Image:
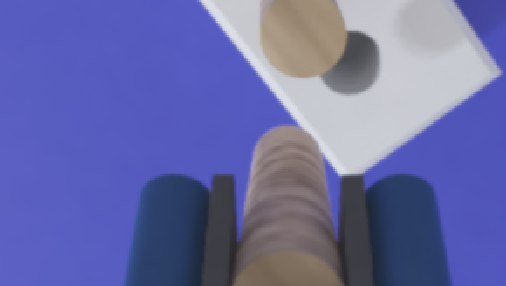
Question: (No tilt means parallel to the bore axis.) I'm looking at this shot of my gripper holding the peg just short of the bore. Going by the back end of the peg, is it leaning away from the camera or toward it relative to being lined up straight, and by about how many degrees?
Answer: Toward the camera, 7.0°

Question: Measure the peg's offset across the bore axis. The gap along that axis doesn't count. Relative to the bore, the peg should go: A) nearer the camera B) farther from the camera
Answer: A

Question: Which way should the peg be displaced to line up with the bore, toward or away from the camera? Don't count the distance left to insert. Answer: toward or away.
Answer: toward

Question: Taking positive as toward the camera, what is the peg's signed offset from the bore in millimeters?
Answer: -10 mm

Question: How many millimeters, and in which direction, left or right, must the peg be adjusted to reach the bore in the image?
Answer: 14 mm, right
